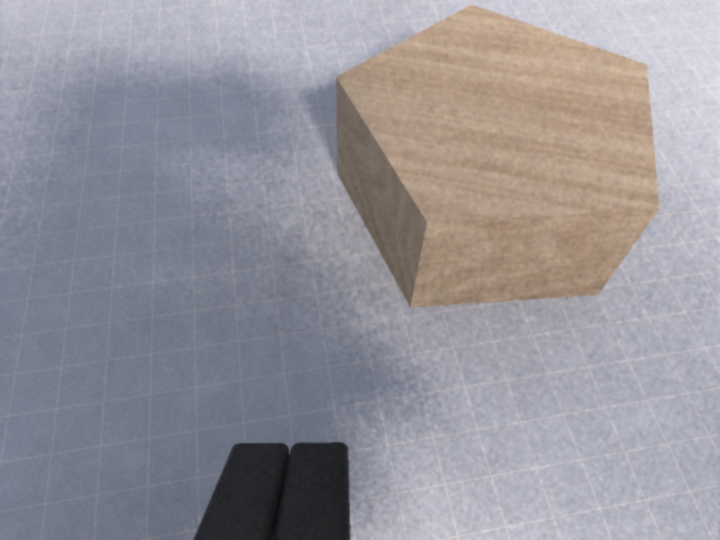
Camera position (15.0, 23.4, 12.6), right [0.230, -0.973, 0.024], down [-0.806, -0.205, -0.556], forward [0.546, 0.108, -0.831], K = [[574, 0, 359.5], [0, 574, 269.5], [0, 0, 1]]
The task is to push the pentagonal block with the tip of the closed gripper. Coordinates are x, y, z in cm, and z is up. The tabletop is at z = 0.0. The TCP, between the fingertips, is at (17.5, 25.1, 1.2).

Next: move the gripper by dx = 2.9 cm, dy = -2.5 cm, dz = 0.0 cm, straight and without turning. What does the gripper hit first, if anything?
Nothing

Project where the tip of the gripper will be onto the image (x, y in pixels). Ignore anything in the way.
(440, 368)
